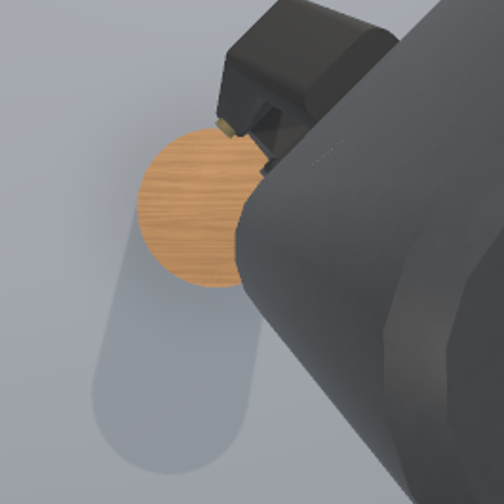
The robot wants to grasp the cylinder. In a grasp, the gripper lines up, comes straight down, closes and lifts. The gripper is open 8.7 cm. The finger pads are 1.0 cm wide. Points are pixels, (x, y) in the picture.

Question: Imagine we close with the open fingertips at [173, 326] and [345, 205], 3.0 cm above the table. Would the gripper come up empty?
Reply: Yes.
